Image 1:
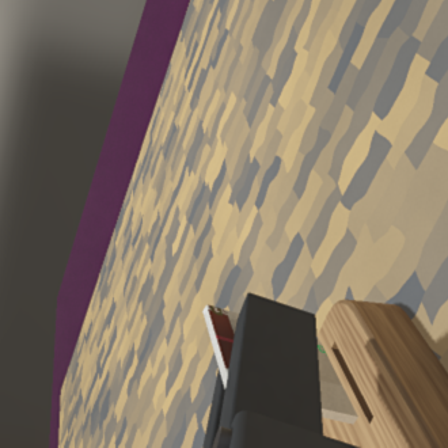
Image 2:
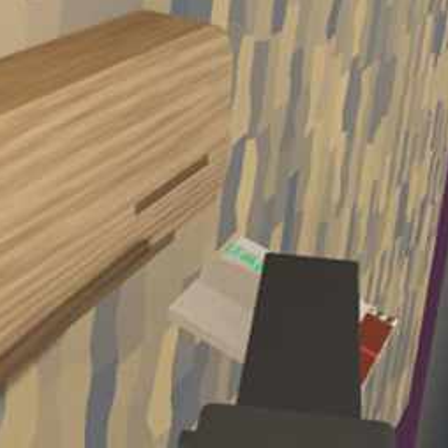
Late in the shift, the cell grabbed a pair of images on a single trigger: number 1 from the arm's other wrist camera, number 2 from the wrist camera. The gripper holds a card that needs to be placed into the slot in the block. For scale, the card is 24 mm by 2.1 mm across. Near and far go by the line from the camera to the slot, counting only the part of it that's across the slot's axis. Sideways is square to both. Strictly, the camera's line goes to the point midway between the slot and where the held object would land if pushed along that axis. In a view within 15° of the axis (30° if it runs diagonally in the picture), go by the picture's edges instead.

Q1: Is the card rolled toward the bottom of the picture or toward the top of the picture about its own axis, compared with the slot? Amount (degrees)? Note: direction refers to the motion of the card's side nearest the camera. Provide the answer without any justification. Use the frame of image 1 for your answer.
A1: Up, 1 degree
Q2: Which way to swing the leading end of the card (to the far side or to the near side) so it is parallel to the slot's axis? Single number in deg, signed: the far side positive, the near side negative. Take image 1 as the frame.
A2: -8
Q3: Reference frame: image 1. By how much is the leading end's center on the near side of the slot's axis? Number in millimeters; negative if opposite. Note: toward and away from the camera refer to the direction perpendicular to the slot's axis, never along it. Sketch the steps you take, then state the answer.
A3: Image 1: leading end at [334, 377], slot at [351, 380]
Image 2: leading end at [205, 273], slot at [174, 182]
Let g be the gap along the axis, d the offset away from image 1's camera, and s the offset downward in image 1
s ≈ -0.4 mm
In image 1 it looks 3.6 mm out along the axis: 0.84 g + 0.54 d = 3.6
In image 2 it looks 12.9 mm across the axis (down is positive): -0.97 d - 0.22 s = 12.9
Solving: g = 12.8 mm, d = -13.2 mm
Answer: 13.2
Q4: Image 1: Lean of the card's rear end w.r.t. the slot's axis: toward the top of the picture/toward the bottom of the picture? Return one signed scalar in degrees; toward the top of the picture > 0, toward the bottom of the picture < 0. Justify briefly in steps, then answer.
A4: Leading end at [334, 377]
30 mm back along its center line: [223, 348]
If it were straight, that would be at [212, 371]
The difference has a component of 23.7 px toward the top of the picture
At about 5.14 px/mm, that's 23.7 / 5.14 = 4.6 mm
Its rear end leans asin(4.6 / 30) = 9° that way, so its leading end points toward the bottom of the picture
Answer: 9
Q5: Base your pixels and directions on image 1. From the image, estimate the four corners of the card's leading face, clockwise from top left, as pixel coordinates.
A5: [318, 337], [359, 417], [353, 424], [314, 343]
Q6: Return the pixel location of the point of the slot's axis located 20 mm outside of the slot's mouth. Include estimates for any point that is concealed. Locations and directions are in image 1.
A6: [280, 376]
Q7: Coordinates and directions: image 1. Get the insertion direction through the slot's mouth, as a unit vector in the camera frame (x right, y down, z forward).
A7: [0.91, 0.20, 0.37]
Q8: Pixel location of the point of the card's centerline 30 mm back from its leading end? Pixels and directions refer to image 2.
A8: [361, 361]
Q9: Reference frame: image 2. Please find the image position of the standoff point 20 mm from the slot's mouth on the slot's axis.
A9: [270, 213]
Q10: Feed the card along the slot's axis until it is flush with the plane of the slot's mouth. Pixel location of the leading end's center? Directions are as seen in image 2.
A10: [144, 251]
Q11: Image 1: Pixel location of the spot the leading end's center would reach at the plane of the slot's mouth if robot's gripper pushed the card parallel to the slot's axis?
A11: [381, 379]
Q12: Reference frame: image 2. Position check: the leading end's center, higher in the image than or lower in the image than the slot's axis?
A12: Lower
